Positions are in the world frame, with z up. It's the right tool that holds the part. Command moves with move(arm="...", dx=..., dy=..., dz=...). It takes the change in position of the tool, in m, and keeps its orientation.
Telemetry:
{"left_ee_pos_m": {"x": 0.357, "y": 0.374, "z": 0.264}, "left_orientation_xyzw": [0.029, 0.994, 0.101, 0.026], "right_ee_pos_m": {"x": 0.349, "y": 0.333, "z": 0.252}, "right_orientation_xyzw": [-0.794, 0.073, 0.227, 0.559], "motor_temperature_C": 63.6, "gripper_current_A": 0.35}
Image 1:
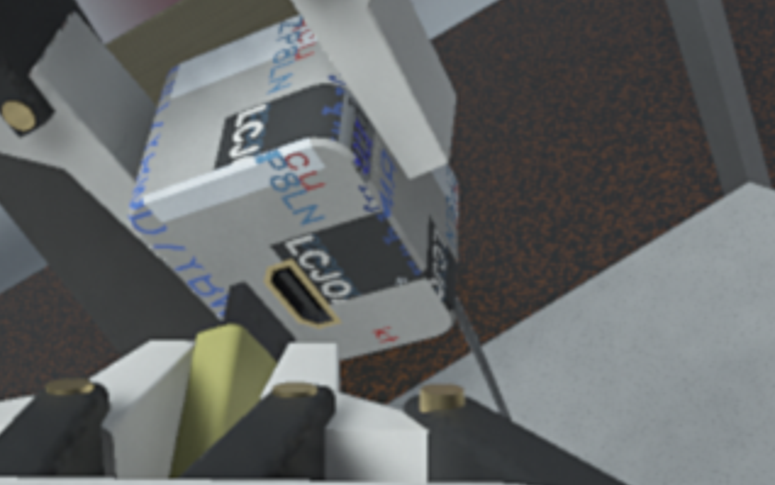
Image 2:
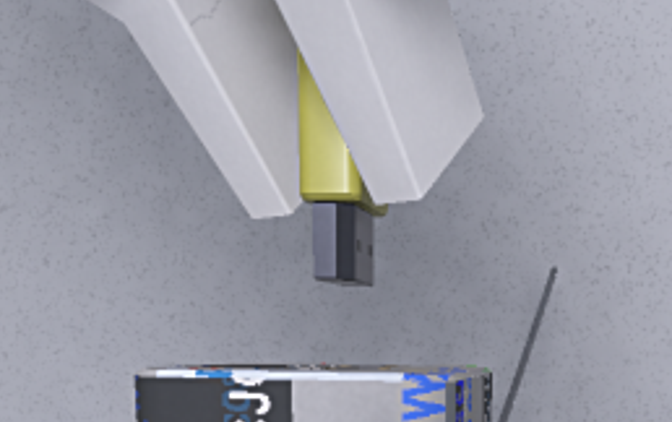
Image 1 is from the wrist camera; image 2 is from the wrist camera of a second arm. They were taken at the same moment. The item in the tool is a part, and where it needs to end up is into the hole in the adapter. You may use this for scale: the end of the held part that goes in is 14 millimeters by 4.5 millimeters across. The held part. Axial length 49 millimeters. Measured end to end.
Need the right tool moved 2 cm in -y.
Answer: move(arm="right", dx=0.000, dy=-0.020, dz=0.000)
